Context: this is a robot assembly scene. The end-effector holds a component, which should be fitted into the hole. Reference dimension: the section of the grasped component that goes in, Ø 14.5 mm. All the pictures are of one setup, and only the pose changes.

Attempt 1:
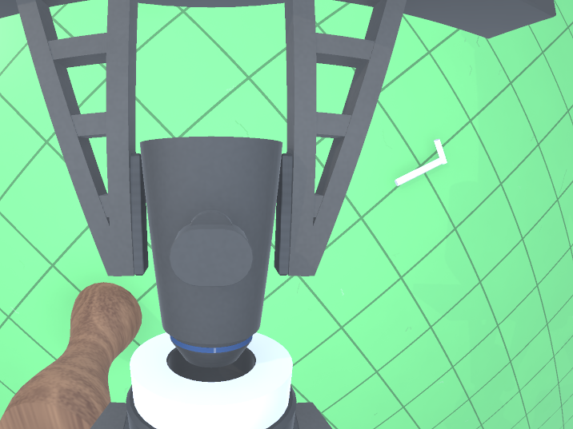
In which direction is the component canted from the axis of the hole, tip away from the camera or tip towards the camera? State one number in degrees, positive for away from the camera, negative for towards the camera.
0.0
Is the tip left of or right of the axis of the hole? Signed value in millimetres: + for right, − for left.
0.0
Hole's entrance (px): [211, 358]
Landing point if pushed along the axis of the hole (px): [211, 358]
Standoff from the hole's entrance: 0.9 mm

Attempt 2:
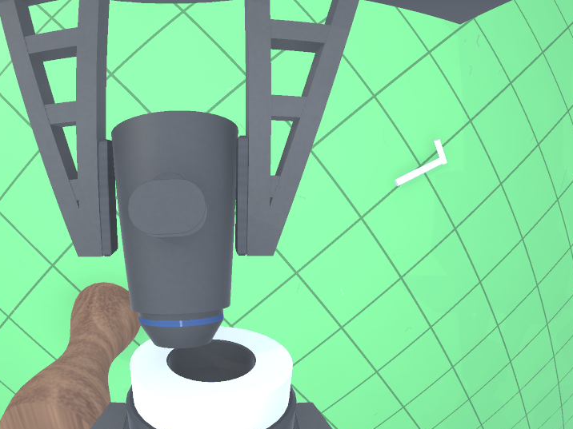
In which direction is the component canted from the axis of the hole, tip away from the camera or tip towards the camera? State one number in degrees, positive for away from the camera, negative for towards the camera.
-13.5
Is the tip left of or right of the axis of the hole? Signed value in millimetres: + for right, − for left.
-5.1
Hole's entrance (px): [211, 358]
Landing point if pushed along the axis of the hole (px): [183, 361]
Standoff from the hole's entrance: 4.0 mm

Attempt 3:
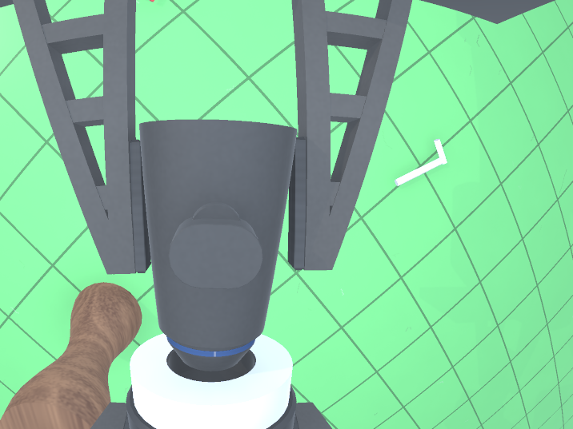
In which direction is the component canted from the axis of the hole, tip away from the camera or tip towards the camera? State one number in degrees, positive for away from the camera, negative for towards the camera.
2.5
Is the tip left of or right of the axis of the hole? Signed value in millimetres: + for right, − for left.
-0.2
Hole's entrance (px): [211, 358]
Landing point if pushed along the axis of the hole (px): [210, 370]
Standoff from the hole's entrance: 3.0 mm

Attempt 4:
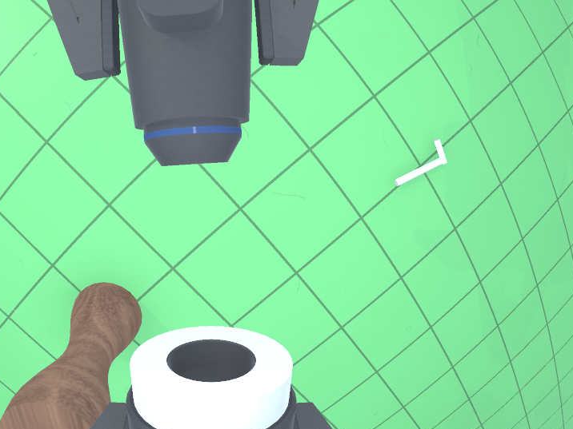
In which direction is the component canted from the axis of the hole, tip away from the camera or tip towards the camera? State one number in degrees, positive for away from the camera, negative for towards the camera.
0.0
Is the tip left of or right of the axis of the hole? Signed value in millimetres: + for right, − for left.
-2.6
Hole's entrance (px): [211, 358]
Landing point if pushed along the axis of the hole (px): [196, 366]
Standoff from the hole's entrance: 34.1 mm

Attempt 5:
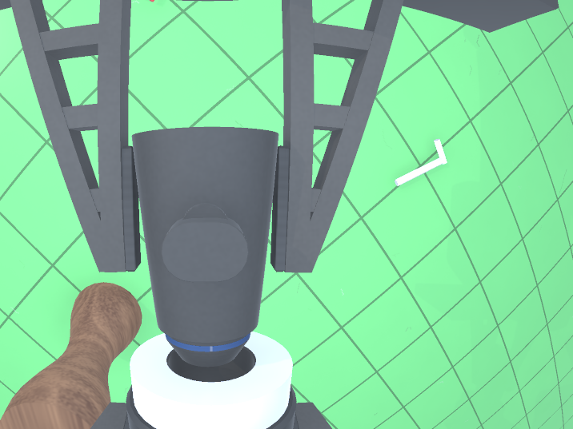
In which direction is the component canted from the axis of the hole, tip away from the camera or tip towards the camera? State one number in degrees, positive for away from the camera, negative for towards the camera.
0.0
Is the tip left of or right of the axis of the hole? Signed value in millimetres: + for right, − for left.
-0.5
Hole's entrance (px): [211, 358]
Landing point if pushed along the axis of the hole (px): [208, 362]
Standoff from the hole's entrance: 2.1 mm

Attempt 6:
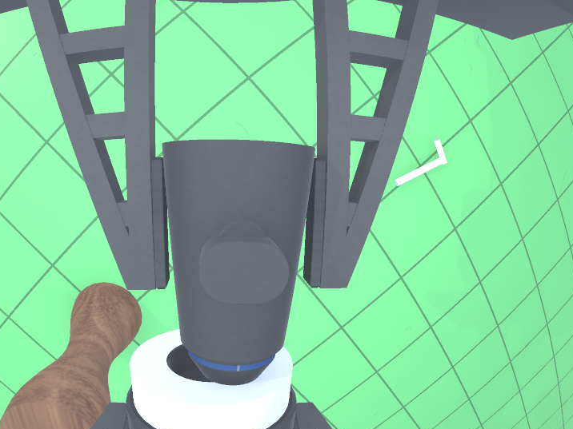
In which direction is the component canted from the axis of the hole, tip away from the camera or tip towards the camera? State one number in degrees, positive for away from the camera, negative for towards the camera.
0.0
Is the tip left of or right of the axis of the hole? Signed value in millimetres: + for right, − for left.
3.5
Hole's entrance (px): [211, 358]
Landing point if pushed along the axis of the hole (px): [231, 370]
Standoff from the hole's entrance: 0.2 mm

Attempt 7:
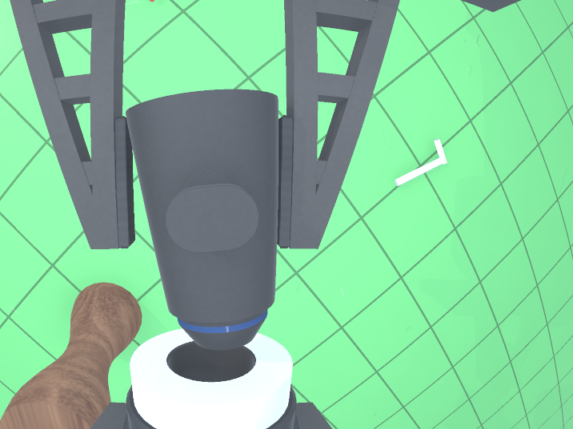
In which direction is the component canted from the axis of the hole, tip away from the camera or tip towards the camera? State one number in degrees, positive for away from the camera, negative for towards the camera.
0.1
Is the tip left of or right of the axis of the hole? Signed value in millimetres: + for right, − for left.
2.3
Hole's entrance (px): [211, 358]
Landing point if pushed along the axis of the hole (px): [224, 369]
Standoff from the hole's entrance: 6.4 mm

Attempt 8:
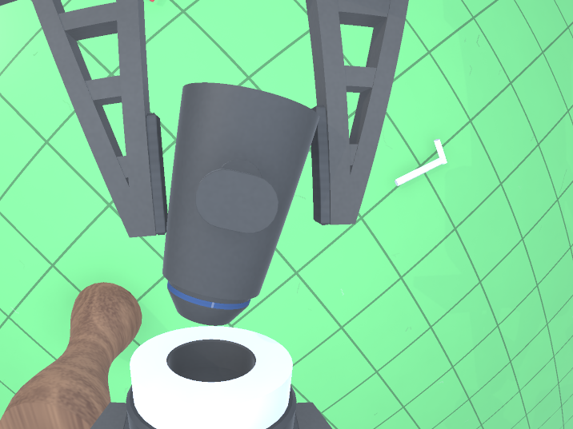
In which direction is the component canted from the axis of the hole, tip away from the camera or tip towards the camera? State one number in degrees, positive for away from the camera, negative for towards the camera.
0.5
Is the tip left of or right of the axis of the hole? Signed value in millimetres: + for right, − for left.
-1.2
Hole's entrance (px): [211, 358]
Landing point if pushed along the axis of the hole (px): [204, 355]
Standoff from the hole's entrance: 8.4 mm
